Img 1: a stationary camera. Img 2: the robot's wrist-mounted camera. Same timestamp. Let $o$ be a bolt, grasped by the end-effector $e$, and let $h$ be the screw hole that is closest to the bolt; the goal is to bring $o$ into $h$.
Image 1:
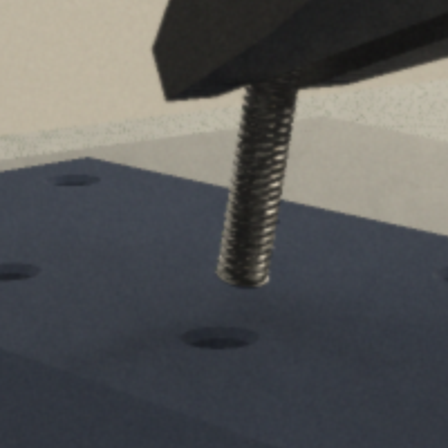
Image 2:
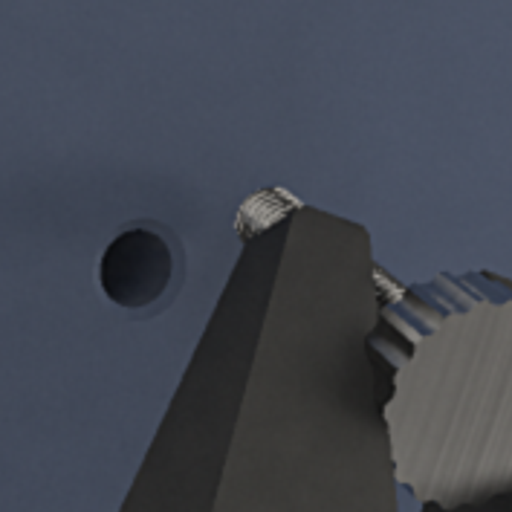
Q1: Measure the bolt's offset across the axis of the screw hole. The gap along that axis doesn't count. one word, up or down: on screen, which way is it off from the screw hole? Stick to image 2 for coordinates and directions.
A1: up

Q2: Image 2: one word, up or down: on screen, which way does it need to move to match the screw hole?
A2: down

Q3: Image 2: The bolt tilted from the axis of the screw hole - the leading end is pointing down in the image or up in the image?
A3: Up

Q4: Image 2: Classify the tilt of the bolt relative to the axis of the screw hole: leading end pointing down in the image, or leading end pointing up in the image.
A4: Up

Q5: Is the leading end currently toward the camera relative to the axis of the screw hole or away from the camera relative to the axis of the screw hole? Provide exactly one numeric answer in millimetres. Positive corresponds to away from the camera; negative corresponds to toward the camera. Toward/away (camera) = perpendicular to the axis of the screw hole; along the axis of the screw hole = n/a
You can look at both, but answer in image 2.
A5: 8.6

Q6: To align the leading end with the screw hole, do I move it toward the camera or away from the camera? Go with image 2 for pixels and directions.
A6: Toward
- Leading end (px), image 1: (241, 277)
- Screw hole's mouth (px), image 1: (219, 337)
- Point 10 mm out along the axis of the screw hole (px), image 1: (218, 243)
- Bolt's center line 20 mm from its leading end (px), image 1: (268, 108)
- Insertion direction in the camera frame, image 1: [0.02, 1.00, 0.02]
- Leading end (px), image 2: (265, 218)
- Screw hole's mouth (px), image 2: (140, 269)
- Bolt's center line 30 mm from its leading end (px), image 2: (429, 360)
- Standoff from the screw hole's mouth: 3.7 mm
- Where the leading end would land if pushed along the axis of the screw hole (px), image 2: (247, 214)
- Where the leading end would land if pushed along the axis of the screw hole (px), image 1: (242, 310)
